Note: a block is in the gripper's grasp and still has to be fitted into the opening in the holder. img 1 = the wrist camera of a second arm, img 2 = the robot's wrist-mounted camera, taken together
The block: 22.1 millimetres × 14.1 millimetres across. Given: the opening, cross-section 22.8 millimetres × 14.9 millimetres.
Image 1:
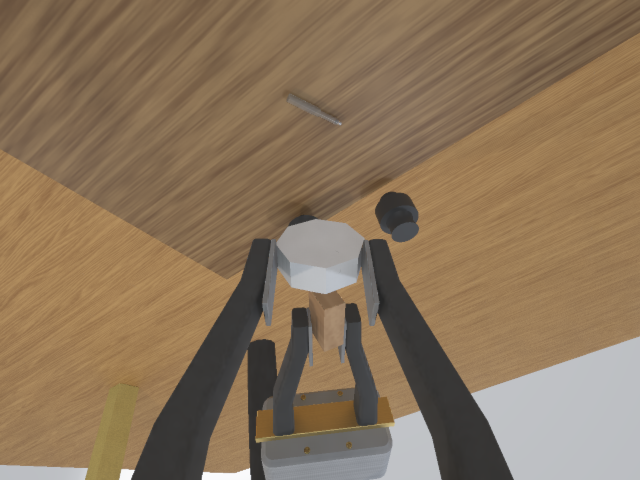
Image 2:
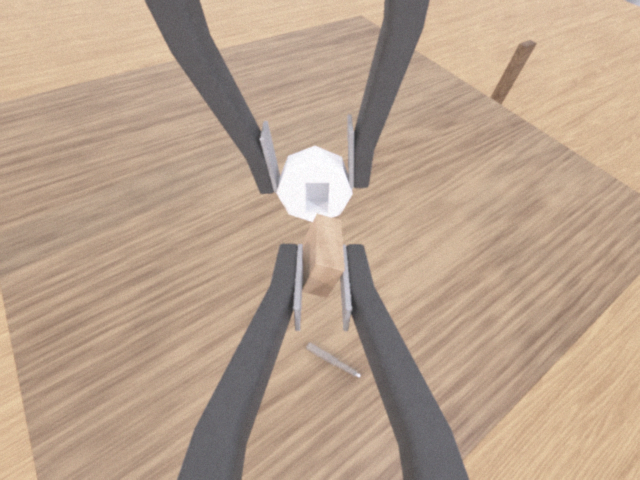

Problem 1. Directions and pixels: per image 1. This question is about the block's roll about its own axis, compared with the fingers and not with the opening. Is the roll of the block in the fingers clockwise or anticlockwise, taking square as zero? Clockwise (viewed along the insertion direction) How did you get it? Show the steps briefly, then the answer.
Across its tip, its midline runs from (316, 298) to (336, 291)
Square in the fingers, that would run from (314, 295) to (337, 293)
So it's rolled about 20° clockwise
So: clockwise
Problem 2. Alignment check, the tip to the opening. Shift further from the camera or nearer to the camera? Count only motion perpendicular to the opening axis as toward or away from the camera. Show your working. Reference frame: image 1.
Image 1: tip at (326, 294), opening at (322, 264)
Image 2: tip at (321, 230), opening at (316, 198)
Let g be the gap along the axis, d the offset away from image 1's camera, and s the offset to the right in image 1
s ≈ 2.3 mm
In image 1 it looks 18.0 mm out along the axis: 0.79 g - 0.61 d = 18.0
In image 2 it looks 18.0 mm out along the axis: 0.57 g + 0.81 d - 0.1 s = 18.0
Solving: g = 26.0 mm, d = 4.2 mm
So: nearer
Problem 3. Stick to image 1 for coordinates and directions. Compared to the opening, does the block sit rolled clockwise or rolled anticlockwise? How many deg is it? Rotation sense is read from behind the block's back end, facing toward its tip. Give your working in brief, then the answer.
Across its tip, its midline runs from (316, 298) to (336, 291)
Matched to the opening, that would run from (314, 295) to (337, 293)
So it's rolled about 20° clockwise
So: 20° clockwise
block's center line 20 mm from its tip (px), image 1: (326, 317)
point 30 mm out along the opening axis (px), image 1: (322, 304)
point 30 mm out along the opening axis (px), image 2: (316, 229)
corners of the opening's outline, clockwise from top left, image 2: (304, 182), (329, 182), (328, 213), (305, 213)
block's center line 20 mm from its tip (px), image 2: (321, 255)
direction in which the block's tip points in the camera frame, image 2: [0.00, -0.67, 0.74]
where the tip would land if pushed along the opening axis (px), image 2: (321, 203)
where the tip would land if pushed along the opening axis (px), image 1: (326, 260)
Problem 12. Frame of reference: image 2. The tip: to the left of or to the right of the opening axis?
right
